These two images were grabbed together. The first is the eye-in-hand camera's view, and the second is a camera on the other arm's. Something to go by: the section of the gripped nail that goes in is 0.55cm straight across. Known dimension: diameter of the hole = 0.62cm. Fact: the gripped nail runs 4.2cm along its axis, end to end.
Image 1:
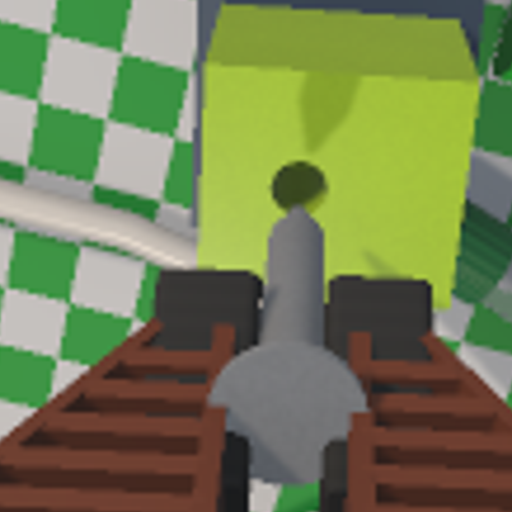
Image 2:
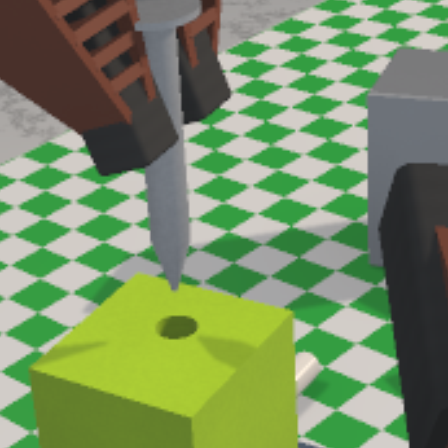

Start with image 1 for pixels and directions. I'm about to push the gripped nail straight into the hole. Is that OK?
Yes. It's lined up and straight, so guide it straight in.
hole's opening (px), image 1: (299, 188)
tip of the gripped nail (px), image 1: (298, 208)
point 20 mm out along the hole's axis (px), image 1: (295, 266)
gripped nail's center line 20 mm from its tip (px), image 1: (294, 292)
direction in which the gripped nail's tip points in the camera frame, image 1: [0.04, -0.48, 0.88]
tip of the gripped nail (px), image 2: (174, 290)
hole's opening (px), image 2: (176, 327)
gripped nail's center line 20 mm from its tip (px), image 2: (164, 161)
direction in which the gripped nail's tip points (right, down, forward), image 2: [0.12, 0.87, 0.48]
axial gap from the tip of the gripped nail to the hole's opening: 6.2 mm
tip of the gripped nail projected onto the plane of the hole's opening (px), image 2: (177, 327)
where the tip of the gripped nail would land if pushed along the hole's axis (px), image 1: (299, 186)

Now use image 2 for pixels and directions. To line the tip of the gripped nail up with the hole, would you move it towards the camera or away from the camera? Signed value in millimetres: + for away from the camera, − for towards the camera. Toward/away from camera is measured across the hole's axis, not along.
+0.1
